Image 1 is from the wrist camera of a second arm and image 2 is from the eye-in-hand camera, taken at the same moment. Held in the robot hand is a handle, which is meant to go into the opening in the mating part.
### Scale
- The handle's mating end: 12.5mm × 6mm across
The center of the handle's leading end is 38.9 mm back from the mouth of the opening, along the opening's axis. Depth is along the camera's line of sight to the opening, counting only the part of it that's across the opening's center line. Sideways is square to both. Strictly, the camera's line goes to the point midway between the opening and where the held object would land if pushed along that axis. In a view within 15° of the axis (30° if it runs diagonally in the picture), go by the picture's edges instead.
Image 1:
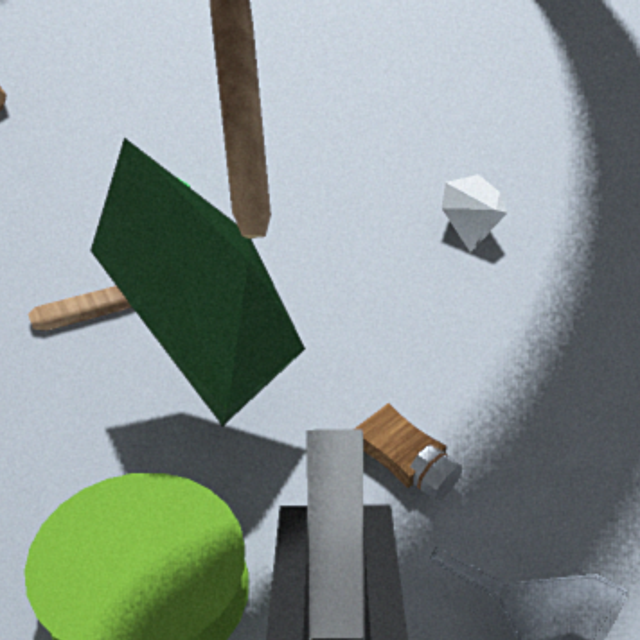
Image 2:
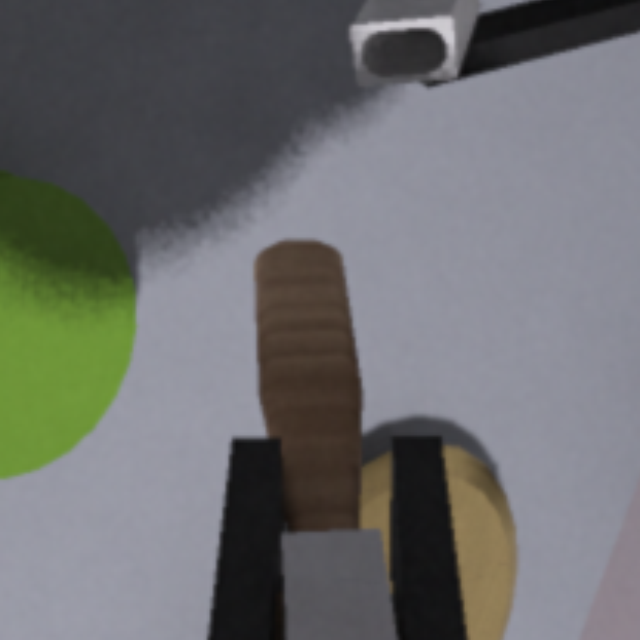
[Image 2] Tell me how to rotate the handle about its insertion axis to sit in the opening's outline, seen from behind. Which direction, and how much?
Counterclockwise, 8 degrees
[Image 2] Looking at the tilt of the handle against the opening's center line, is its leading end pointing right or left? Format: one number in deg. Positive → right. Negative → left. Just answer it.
-14
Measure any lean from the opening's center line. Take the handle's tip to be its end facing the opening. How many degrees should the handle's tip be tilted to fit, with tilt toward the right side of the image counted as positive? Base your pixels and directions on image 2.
14°
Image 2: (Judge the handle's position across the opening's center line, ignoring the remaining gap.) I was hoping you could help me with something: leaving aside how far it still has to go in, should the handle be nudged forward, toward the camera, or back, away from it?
forward
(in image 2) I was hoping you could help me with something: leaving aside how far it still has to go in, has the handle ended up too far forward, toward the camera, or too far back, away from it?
back
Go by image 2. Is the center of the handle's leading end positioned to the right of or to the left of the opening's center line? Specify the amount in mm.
Left, 2 mm
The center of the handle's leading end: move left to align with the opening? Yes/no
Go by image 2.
No
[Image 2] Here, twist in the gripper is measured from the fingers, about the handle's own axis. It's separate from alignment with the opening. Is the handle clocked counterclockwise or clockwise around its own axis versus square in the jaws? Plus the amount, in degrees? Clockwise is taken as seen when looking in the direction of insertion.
0°
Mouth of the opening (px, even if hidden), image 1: (334, 433)
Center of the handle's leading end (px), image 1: (254, 236)
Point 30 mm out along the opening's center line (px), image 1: (332, 264)
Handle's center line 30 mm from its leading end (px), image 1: (236, 57)
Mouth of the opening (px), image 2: (403, 52)
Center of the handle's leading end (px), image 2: (297, 251)
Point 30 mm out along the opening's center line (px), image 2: (373, 119)
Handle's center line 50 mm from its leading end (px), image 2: (317, 460)
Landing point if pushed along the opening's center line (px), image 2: (345, 149)
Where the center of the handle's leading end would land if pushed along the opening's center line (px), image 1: (257, 439)
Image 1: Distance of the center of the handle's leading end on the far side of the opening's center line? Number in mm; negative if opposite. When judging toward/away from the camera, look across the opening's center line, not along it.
12
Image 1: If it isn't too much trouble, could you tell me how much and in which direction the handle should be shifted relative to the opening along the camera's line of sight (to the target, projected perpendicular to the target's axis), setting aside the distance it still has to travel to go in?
12 mm toward the camera
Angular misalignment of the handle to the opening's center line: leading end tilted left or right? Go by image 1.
Right
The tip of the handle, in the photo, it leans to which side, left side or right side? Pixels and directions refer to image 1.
right
